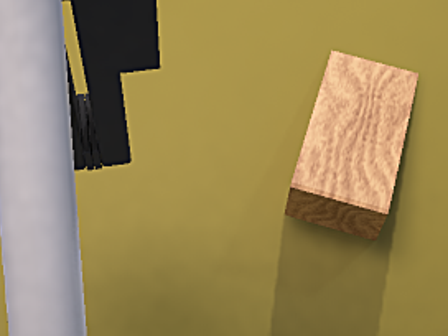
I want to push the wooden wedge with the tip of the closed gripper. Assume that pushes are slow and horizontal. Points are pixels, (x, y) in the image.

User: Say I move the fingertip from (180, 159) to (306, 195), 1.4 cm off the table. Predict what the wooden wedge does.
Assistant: It slides, and turns counterclockwise by about 25° (seen from above).
